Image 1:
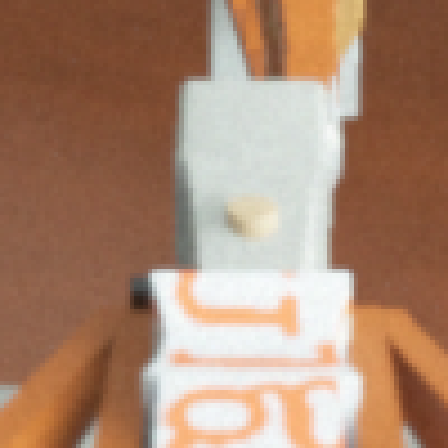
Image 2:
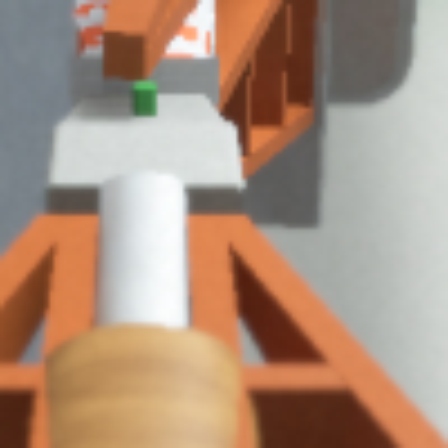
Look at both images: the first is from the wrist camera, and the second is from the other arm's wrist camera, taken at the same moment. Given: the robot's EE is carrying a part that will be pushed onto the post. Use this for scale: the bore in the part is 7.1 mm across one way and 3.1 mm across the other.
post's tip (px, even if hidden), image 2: (142, 185)

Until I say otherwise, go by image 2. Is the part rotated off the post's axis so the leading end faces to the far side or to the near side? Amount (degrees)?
0.0 deg

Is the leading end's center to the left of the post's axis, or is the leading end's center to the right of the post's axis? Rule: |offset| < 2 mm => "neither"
neither
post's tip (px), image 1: (325, 163)
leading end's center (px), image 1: (252, 164)
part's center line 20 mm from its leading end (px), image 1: (251, 286)
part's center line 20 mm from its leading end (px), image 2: (144, 163)
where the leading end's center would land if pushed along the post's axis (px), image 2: (144, 257)

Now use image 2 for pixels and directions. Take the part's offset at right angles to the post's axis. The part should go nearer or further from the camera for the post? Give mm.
Nearer, 6.4 mm.

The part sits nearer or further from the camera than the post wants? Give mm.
Further, 6.4 mm.
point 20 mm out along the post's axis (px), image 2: (142, 100)
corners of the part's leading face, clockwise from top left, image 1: (180, 79), (324, 80), (319, 245), (183, 244)
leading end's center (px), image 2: (144, 254)
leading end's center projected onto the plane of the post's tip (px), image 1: (252, 160)
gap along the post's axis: 0.7 mm

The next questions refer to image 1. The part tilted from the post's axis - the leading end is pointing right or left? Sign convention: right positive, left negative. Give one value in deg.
0.0

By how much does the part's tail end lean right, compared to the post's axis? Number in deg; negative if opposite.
0.0
